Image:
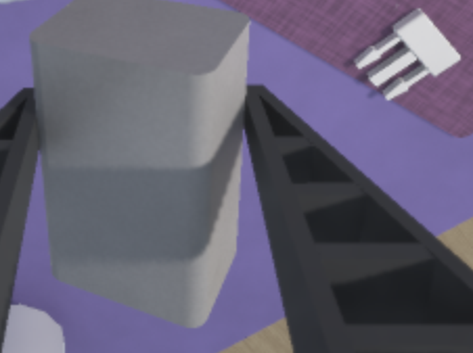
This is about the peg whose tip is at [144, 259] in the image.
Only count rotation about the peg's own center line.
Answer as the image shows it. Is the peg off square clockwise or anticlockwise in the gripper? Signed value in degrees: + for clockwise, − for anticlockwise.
24
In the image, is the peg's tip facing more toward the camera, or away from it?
Away
